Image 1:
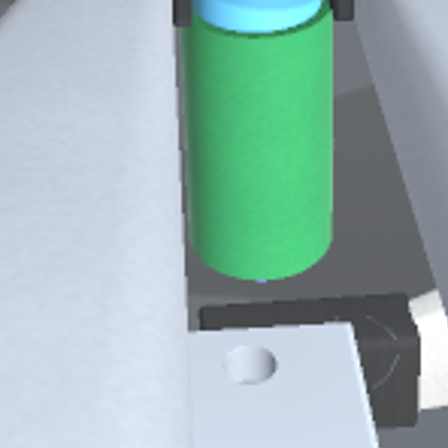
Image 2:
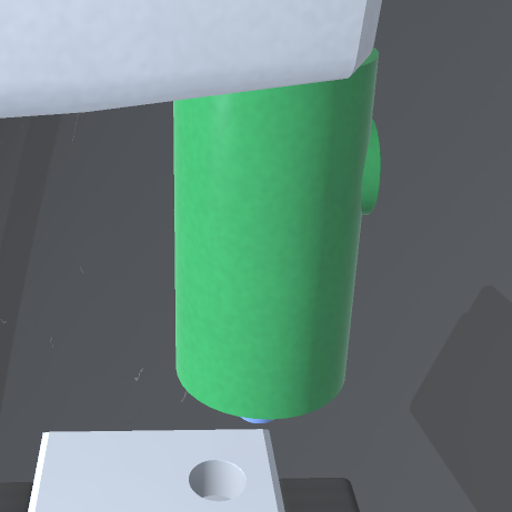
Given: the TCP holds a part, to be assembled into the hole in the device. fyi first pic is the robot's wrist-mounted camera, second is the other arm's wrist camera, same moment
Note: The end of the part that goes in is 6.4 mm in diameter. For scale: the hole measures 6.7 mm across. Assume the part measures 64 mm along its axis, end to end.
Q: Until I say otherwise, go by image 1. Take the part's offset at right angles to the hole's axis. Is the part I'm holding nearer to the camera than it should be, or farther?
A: It's farther than it should be.

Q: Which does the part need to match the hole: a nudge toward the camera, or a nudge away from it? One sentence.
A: It needs a nudge toward the camera.

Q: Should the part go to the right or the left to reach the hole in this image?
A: The left
